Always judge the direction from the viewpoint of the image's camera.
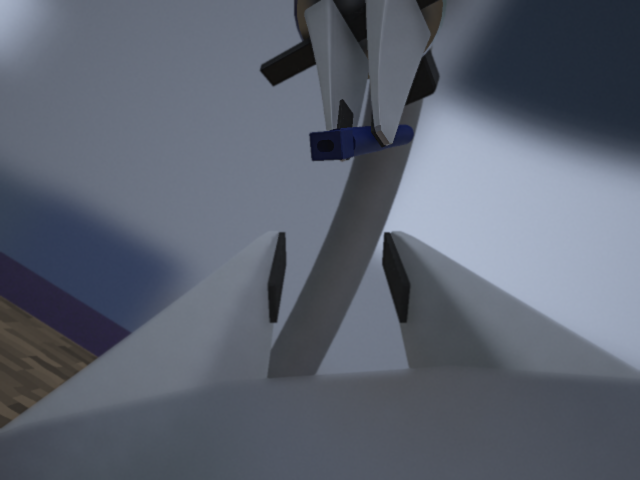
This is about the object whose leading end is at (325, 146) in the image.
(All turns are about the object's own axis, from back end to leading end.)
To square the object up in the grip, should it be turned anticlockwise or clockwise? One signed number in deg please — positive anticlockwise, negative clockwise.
16

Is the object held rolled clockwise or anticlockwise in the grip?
Clockwise

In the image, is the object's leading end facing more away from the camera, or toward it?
Toward
